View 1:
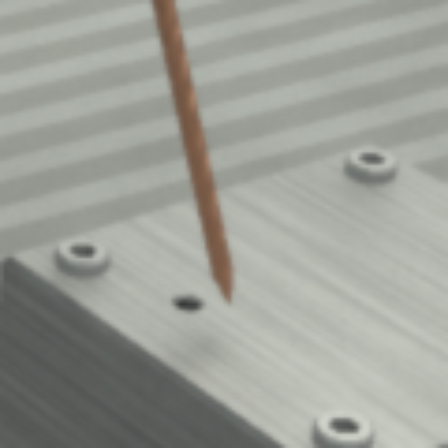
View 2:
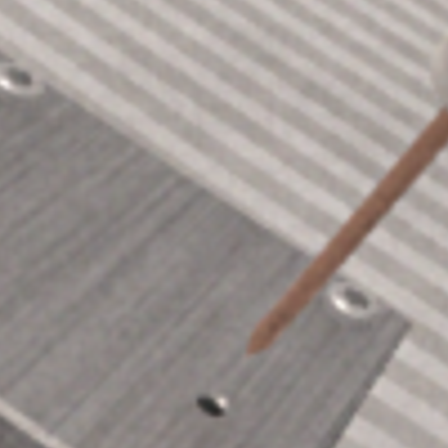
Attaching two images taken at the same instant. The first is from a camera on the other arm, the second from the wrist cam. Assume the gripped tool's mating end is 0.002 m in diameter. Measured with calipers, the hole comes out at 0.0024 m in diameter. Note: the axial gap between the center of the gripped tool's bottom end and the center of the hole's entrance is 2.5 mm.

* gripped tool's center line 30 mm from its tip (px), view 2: (414, 161)
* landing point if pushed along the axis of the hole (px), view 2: (234, 376)
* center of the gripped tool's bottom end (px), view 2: (246, 355)
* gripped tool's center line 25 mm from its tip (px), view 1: (173, 50)
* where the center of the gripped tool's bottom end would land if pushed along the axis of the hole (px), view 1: (226, 327)
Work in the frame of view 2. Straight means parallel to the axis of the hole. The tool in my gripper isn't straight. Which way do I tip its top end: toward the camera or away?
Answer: Away from the camera.
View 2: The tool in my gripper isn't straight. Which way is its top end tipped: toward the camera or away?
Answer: Toward the camera.
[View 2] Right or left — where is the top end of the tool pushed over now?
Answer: It is pushed over to the right.
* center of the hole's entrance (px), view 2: (212, 404)
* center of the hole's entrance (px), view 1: (188, 302)
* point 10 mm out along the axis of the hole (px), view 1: (200, 209)
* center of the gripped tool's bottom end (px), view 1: (229, 304)
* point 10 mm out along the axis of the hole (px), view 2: (264, 316)
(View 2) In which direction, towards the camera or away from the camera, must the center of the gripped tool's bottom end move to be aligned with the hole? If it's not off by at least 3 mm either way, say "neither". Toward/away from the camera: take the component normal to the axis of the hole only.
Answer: towards
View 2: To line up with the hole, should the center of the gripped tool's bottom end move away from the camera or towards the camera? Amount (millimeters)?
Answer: towards, 5.3 mm
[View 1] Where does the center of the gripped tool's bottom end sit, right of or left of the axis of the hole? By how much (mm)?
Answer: right, 3.8 mm
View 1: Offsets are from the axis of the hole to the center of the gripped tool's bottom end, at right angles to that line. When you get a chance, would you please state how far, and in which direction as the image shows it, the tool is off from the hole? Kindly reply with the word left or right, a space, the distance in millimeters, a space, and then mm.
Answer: right 3.8 mm
